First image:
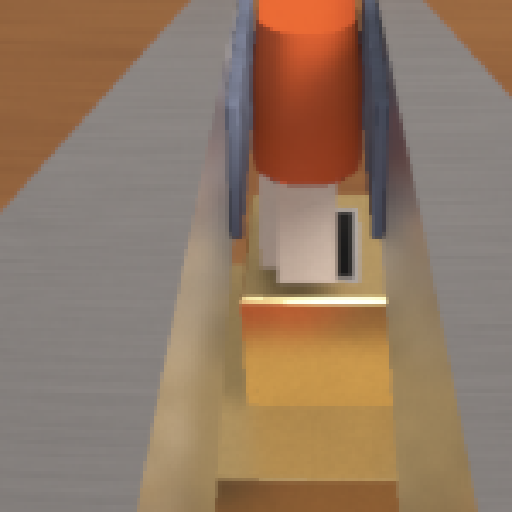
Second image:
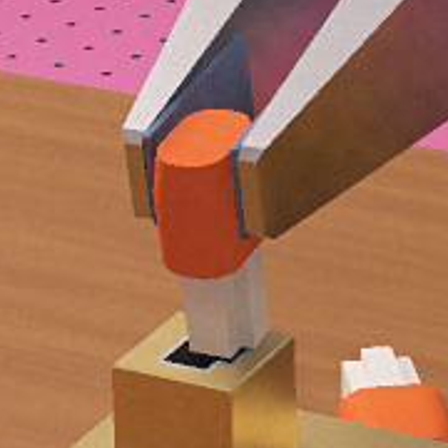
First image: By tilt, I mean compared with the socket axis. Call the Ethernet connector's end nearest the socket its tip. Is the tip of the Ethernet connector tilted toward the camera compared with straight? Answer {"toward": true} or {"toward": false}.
{"toward": true}
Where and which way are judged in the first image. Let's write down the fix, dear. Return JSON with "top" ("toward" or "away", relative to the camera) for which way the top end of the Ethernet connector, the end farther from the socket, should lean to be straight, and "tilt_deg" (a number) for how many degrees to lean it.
{"top": "toward", "tilt_deg": 9.3}
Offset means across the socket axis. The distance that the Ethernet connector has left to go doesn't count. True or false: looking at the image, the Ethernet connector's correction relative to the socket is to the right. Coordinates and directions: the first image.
True
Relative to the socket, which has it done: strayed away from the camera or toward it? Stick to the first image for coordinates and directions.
toward
